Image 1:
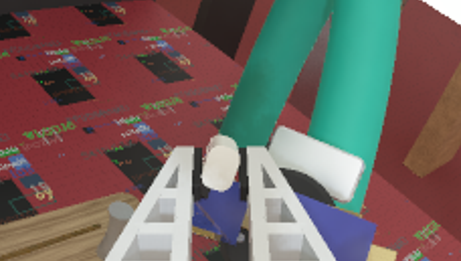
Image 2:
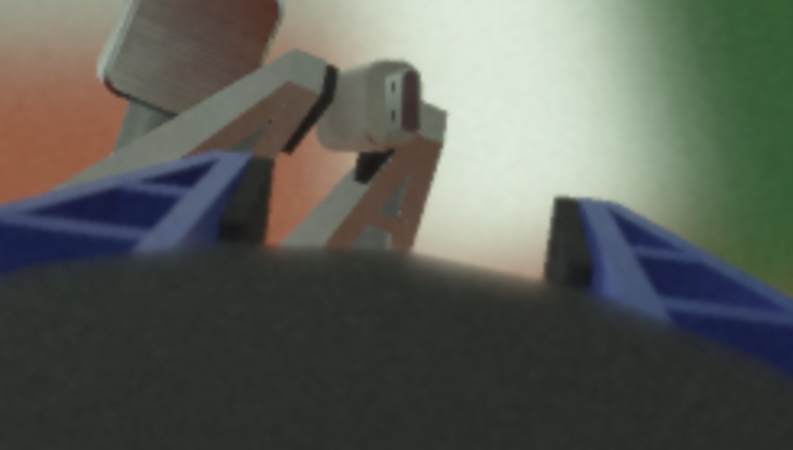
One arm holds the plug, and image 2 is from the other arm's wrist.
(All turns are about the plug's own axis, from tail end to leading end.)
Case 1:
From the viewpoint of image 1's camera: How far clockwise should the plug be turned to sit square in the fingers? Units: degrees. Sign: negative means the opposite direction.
-19.2

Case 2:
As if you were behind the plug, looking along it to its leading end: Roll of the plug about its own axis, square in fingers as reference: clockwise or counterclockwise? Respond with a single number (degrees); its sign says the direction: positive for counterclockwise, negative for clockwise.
-19.2

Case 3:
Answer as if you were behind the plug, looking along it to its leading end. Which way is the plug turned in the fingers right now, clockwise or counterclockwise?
Clockwise

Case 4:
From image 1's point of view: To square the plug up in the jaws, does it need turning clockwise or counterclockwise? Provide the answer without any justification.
Counterclockwise
